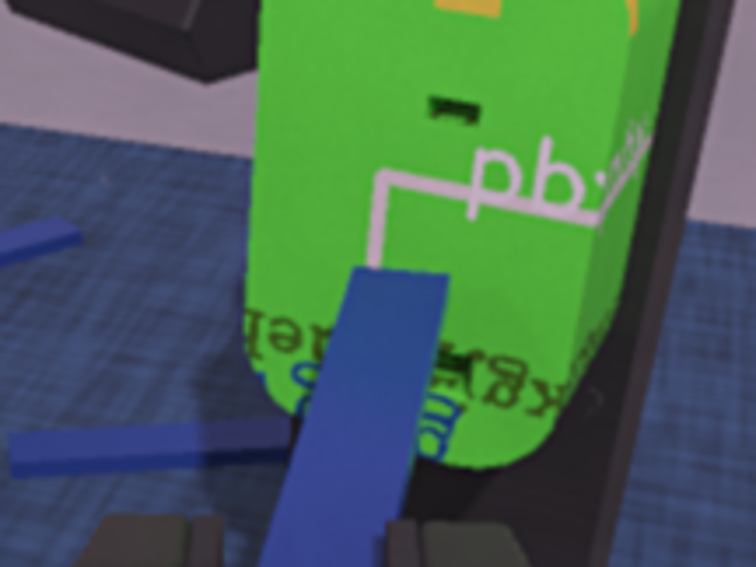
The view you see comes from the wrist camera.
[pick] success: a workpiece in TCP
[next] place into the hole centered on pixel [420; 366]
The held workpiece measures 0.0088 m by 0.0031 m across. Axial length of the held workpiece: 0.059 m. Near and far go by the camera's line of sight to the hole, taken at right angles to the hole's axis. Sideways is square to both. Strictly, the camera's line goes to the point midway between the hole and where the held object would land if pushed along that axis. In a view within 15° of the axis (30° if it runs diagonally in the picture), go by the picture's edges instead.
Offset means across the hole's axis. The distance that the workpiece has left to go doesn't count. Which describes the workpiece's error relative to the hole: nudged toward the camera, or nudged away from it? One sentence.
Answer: It's nudged toward the camera.

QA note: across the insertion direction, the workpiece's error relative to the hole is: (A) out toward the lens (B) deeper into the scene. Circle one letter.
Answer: A

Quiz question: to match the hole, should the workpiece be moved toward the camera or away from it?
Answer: Away from it

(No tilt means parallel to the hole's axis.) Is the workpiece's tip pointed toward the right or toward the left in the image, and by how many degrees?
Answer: Toward the left, 14°

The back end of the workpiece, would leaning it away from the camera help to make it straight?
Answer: No
